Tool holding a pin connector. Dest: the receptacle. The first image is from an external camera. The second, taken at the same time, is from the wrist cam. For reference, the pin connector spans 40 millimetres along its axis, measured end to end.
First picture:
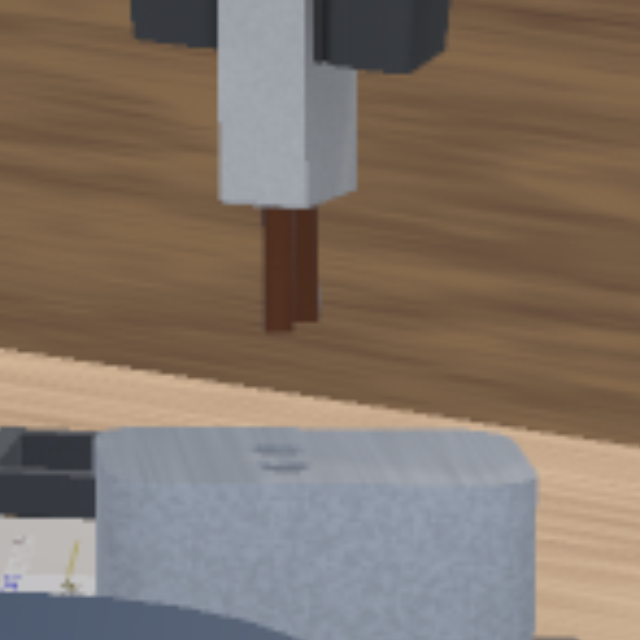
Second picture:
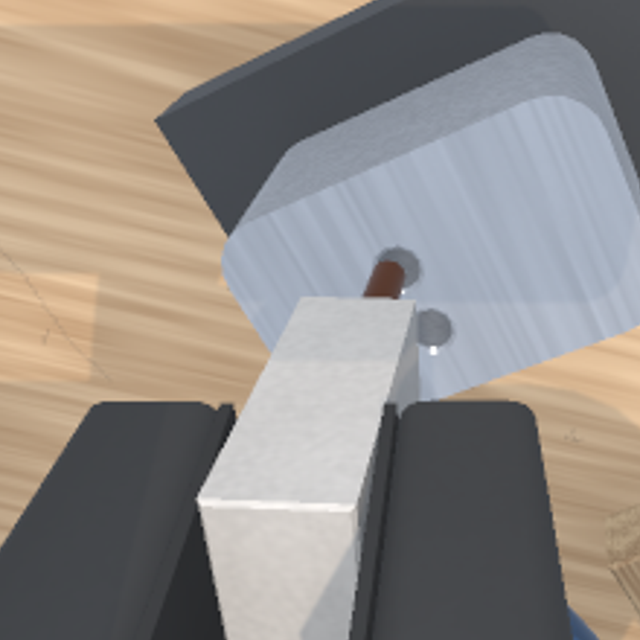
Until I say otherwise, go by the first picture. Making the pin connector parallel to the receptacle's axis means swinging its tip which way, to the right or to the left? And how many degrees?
Left, 1°

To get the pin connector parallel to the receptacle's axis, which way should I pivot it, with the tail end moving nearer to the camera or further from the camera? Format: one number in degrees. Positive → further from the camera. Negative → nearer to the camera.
-1

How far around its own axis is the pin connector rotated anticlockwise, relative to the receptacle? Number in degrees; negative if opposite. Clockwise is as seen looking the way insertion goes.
-24

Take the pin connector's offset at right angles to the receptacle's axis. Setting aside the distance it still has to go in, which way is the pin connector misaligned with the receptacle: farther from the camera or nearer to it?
Farther

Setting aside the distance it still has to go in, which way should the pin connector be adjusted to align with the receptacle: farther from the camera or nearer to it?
Nearer

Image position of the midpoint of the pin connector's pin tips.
(291, 325)

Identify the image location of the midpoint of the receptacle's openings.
(280, 457)

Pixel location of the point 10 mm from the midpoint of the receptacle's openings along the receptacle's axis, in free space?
(280, 364)

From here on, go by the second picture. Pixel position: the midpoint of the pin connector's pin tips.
(391, 314)

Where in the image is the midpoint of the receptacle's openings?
(414, 301)

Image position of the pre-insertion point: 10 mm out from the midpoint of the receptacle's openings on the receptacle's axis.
(403, 347)

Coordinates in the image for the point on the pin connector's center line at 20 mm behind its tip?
(352, 431)

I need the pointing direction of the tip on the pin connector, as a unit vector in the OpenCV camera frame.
[0.06, -0.53, 0.84]

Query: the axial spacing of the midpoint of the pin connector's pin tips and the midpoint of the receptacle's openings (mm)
13 mm

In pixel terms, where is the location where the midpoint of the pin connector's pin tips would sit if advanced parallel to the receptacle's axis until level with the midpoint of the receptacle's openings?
(407, 256)

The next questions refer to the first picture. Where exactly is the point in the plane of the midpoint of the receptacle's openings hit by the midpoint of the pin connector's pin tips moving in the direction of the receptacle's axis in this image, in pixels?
(291, 447)

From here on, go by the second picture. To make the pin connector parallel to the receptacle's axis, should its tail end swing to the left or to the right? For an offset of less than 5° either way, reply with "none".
none
